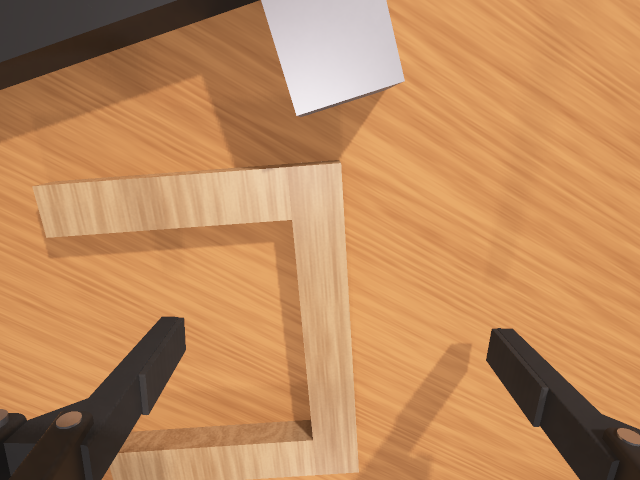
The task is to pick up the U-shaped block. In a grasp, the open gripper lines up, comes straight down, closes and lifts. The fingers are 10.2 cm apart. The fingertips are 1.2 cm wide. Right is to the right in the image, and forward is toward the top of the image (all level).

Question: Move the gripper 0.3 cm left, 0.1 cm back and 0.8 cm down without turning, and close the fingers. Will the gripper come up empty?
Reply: No.
